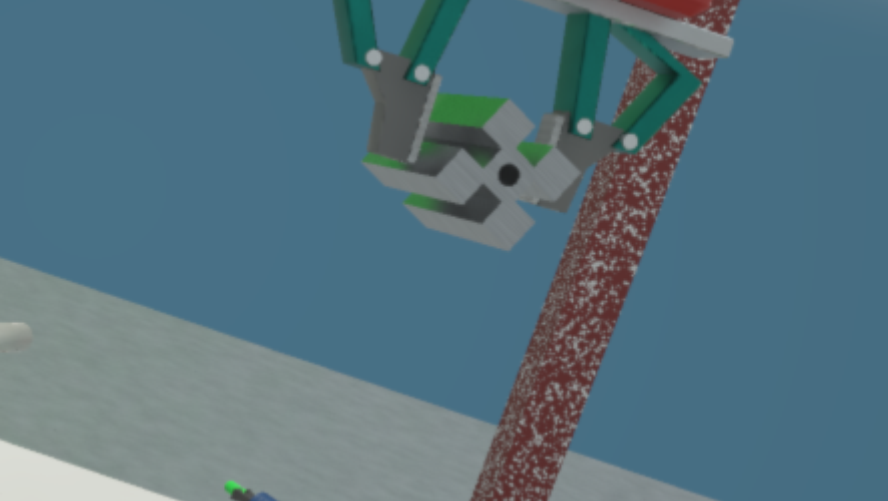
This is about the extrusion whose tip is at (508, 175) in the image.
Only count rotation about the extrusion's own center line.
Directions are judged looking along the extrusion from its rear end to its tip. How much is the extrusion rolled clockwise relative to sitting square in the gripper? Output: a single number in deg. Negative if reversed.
-27
